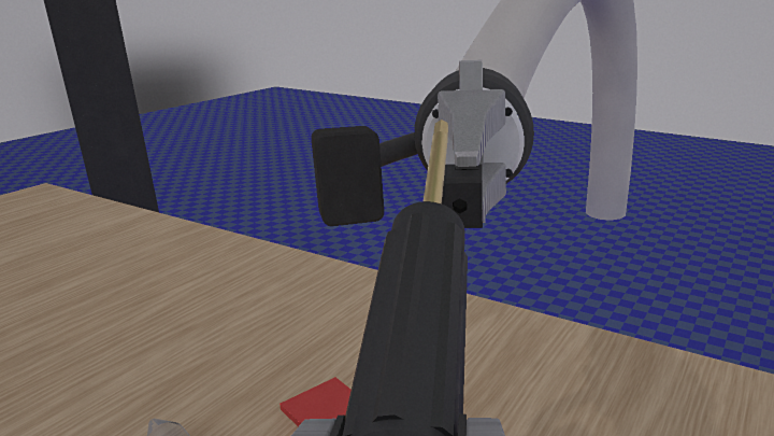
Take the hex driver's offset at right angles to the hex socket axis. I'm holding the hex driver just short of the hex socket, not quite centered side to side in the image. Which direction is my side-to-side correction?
Rightward.
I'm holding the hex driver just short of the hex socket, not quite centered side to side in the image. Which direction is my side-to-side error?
Leftward.
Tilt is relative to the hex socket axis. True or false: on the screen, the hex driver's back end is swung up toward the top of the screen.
False
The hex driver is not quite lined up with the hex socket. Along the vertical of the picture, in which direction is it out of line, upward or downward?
Upward
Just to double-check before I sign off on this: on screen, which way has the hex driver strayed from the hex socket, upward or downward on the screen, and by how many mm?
Upward, 29 mm
